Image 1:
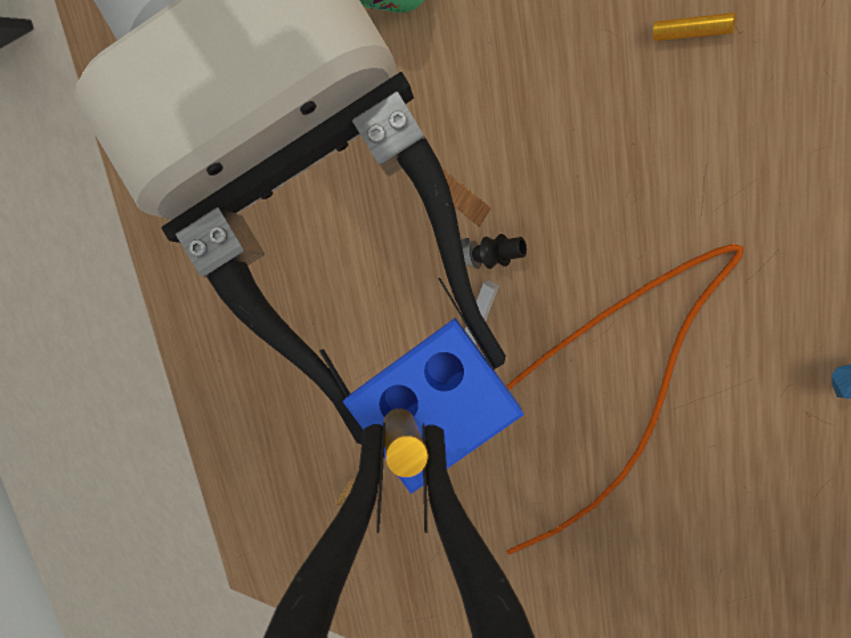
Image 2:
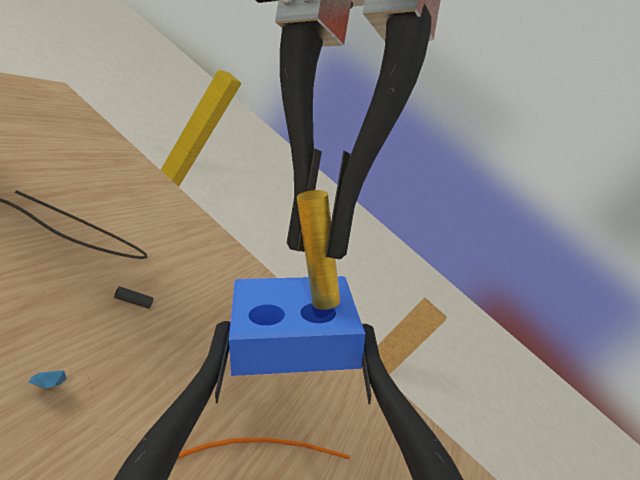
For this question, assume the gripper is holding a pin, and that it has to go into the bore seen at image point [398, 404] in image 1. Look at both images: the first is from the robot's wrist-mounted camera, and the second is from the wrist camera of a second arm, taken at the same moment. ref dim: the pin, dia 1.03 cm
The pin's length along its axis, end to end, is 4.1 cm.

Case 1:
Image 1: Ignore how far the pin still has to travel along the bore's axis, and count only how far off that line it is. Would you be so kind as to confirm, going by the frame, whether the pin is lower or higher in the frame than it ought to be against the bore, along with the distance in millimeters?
Lower, 6 mm
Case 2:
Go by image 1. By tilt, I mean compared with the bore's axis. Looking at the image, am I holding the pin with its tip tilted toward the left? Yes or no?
Yes
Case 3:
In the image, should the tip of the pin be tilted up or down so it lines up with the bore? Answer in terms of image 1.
up
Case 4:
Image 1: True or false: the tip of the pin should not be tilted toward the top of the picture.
False
